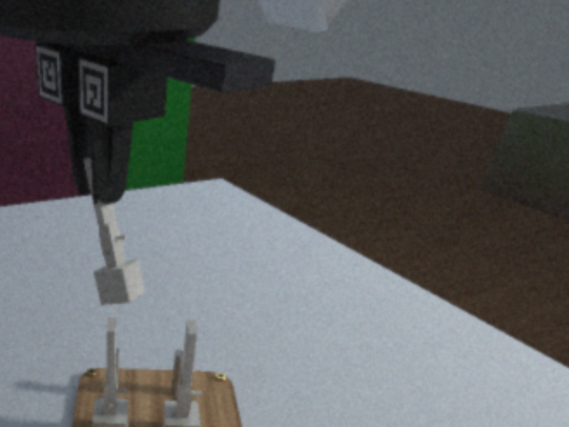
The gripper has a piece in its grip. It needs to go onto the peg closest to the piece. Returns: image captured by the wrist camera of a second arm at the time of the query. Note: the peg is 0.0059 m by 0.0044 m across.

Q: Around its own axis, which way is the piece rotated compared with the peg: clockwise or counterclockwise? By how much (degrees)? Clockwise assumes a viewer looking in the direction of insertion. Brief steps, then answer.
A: Across its leading end, its midline runs from (108, 299) to (138, 297)
Matched to the peg, that would run from (106, 301) to (139, 295)
So it's rolled about 23° clockwise
Answer: Clockwise, 23°

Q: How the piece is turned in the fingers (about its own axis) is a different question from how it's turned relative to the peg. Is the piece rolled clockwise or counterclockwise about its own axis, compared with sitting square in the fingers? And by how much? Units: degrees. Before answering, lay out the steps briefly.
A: Across its leading end, its midline runs from (108, 299) to (138, 297)
Square in the fingers, that would run from (114, 297) to (132, 299)
So it's rolled about 29° counterclockwise
Answer: Counterclockwise, 29°

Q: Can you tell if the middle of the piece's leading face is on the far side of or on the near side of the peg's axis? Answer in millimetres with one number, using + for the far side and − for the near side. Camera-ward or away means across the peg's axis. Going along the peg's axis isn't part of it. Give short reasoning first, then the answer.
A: Leading end at (123, 298), peg at (114, 351)
Gap along the axis ≈ 26.4 mm
Pushed straight on, it lands at (121, 352)
Its miss has a component of 1.2 px to the near side
Scale that way ≈ 1.3 px/mm
Offset = 1.2 / 1.3 = 0.9 mm
Answer: -0.9

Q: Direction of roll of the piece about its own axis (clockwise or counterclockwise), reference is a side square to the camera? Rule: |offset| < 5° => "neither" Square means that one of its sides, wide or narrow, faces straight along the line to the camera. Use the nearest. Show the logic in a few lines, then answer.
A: Across its leading end, its midline runs from (108, 299) to (138, 297)
Square to the camera, that would run from (106, 302) to (139, 295)
So it's rolled about 29° clockwise
Answer: Clockwise

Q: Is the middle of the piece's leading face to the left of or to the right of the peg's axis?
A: Right

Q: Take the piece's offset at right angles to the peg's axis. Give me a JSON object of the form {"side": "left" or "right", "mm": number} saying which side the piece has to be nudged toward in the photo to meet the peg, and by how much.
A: {"side": "left", "mm": 3.4}

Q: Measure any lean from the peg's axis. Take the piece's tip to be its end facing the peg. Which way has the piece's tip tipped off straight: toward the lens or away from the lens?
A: Toward the lens, by 16°.

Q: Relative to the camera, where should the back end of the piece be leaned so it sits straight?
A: Toward the camera

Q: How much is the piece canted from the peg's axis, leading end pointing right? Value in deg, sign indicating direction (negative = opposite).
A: 13

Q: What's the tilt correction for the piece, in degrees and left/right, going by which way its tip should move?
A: 13° left

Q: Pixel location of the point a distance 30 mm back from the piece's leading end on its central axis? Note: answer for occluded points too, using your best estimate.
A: (107, 223)

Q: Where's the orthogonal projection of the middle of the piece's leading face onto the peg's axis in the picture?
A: (114, 297)

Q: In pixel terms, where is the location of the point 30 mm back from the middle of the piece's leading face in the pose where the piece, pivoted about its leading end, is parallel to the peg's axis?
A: (125, 226)
